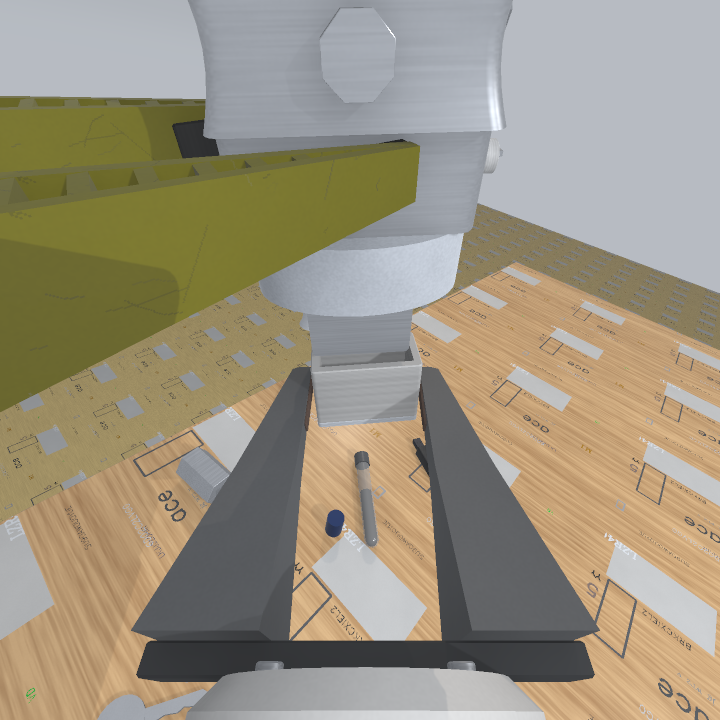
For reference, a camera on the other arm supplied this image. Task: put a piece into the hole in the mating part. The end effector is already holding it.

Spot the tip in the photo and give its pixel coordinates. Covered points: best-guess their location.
(360, 340)

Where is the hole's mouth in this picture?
(364, 350)

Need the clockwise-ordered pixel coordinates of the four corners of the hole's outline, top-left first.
(318, 341), (406, 335), (414, 360), (318, 367)

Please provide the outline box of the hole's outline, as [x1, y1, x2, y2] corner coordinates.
[318, 335, 414, 367]

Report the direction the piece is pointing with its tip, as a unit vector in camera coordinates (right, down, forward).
[0.01, 0.72, 0.69]

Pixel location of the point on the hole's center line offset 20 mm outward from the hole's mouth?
(364, 300)

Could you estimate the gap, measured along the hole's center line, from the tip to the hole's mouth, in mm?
3.4

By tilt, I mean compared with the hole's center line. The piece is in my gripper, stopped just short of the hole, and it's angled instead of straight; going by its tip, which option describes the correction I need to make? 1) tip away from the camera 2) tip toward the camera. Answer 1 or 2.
2

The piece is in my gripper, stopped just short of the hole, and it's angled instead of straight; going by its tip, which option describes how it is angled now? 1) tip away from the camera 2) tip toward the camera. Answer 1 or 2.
1

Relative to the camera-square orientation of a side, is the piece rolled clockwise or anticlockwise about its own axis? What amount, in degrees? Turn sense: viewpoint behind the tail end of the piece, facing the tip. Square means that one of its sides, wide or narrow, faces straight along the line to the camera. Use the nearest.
2 deg anticlockwise

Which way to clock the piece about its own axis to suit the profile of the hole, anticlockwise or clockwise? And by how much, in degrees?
1 deg anticlockwise

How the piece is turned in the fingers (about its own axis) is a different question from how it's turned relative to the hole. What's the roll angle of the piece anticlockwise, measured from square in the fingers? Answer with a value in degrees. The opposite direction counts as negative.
-26

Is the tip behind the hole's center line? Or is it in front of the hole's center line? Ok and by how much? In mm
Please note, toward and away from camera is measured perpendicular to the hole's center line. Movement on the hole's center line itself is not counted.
1.4 mm behind
